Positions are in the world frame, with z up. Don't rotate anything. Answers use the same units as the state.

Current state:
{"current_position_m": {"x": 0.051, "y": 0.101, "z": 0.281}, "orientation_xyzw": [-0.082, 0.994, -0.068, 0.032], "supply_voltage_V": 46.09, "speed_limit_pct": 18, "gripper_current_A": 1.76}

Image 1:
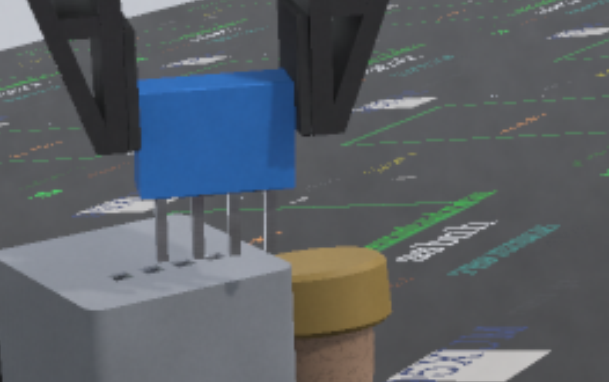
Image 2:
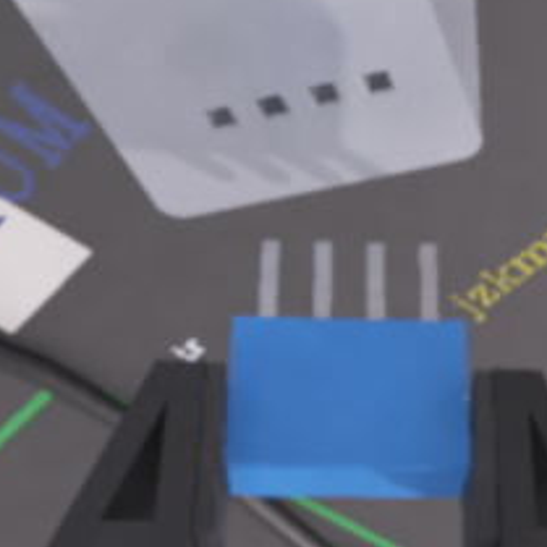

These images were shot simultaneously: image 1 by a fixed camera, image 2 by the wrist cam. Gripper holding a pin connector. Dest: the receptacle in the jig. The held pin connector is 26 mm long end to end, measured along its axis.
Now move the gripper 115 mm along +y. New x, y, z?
{"x": 0.051, "y": 0.216, "z": 0.281}
